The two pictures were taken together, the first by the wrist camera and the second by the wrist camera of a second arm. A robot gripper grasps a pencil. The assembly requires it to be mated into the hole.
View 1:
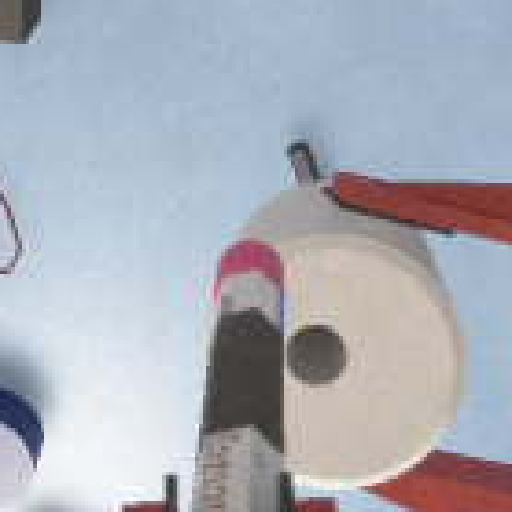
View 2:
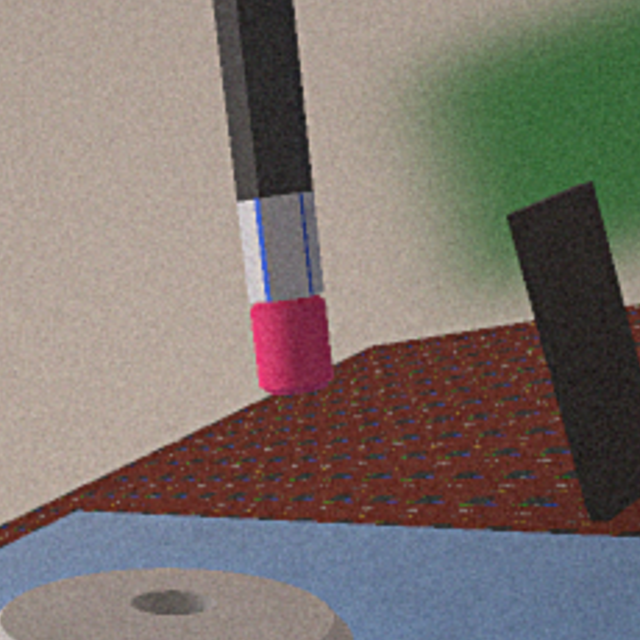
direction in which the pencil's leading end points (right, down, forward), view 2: [0.14, 0.97, 0.20]
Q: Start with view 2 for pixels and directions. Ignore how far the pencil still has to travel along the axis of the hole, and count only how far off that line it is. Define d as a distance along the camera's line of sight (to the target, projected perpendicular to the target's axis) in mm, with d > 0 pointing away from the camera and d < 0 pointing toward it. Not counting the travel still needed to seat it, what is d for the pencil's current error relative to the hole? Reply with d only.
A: 16
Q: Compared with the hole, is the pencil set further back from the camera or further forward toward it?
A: Further back
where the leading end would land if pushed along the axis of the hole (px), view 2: (293, 570)
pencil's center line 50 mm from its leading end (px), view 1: (240, 437)
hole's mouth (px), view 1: (316, 355)
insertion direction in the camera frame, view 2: [0.00, 0.99, 0.14]
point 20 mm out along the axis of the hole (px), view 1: (316, 393)
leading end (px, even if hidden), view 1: (250, 269)
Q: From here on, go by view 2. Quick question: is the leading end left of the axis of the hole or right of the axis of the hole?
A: right
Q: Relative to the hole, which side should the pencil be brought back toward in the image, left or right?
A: Left
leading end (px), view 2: (297, 388)
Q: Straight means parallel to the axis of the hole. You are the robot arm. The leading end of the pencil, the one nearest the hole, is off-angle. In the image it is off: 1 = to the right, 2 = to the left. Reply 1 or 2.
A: 1
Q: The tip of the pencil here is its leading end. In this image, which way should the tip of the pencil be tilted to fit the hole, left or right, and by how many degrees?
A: Left, 8 degrees
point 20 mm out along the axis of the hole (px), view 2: (173, 439)
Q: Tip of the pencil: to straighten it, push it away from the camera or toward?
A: Toward
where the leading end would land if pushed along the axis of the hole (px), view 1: (257, 235)
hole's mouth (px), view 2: (173, 602)
